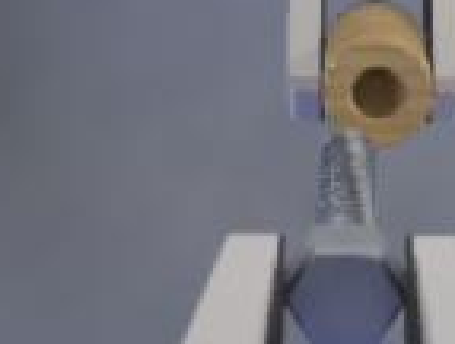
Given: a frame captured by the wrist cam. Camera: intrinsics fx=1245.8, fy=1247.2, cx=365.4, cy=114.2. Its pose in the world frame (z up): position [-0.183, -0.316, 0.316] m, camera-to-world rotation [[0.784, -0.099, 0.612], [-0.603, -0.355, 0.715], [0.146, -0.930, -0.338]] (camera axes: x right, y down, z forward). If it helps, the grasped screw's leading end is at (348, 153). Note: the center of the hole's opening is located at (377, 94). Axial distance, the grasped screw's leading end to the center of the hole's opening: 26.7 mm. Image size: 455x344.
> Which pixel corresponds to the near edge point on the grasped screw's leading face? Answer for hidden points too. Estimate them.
(347, 128)
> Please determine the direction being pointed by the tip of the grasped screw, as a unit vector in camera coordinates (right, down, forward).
[0.00, -0.32, 0.95]
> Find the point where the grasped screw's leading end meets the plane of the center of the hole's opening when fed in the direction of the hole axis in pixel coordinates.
(348, 99)
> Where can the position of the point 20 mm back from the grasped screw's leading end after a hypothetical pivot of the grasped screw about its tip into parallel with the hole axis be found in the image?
(347, 204)
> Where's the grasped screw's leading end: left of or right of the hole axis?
Left
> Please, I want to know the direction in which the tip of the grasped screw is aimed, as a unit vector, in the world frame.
[0.61, 0.79, -0.02]
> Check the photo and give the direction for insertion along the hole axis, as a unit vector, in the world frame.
[0.60, 0.80, -0.04]
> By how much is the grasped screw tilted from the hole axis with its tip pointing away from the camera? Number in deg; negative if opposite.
-1
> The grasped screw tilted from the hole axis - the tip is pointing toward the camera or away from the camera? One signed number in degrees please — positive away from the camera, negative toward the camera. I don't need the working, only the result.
-1
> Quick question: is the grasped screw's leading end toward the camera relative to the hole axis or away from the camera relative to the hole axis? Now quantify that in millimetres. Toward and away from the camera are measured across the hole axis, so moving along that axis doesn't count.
1 mm away
